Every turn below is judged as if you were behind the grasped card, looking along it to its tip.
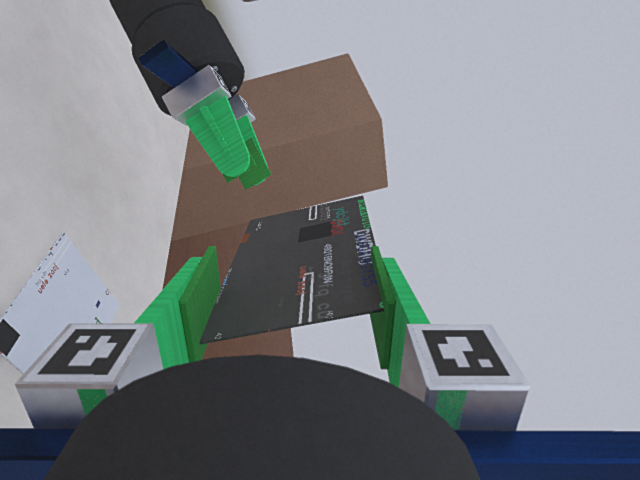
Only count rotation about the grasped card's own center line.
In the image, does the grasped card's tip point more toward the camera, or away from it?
away
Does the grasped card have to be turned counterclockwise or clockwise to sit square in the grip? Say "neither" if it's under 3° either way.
clockwise
